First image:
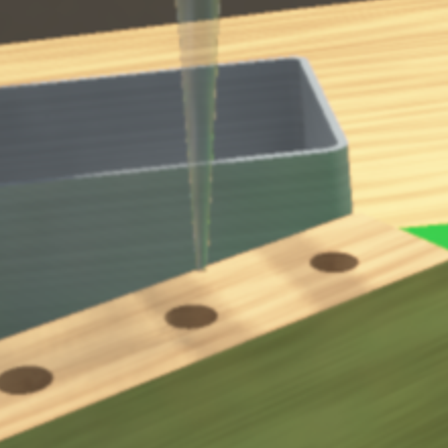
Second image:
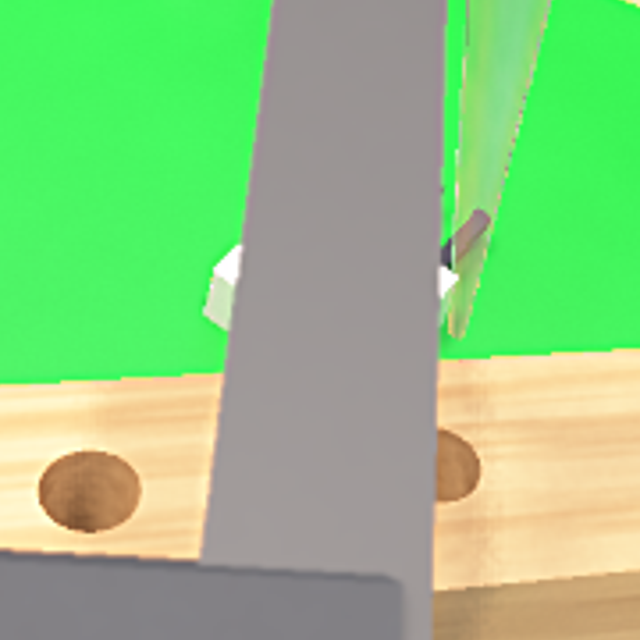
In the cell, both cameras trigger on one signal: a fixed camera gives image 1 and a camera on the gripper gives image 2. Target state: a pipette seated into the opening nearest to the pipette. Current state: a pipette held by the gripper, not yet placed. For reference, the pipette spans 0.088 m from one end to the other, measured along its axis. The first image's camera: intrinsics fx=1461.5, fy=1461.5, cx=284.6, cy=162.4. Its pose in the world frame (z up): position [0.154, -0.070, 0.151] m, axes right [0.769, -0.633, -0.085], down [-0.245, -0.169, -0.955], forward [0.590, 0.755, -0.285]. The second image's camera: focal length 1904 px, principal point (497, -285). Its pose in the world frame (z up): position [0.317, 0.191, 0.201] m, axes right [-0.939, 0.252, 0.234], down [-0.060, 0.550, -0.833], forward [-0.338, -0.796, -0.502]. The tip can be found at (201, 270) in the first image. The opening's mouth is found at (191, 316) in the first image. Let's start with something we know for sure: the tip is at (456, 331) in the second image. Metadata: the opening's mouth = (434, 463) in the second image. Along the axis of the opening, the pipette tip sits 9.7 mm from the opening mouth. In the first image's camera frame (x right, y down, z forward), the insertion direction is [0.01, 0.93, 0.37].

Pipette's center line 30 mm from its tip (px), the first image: (198, 60)
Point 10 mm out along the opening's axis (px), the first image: (188, 255)
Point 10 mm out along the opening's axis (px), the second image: (458, 373)

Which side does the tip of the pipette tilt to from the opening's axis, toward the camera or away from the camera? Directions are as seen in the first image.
Toward

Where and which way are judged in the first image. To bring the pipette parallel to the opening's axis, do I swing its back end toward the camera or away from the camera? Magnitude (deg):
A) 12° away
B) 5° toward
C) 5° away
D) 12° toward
D
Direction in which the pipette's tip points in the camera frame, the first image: [0.00, 0.99, 0.16]

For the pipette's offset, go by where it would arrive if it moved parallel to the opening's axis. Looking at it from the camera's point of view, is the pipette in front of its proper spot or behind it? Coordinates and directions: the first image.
front
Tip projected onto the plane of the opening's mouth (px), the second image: (434, 417)
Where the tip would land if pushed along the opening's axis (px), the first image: (204, 331)
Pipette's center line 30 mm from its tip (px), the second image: (496, 79)

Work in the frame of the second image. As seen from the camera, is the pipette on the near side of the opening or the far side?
far
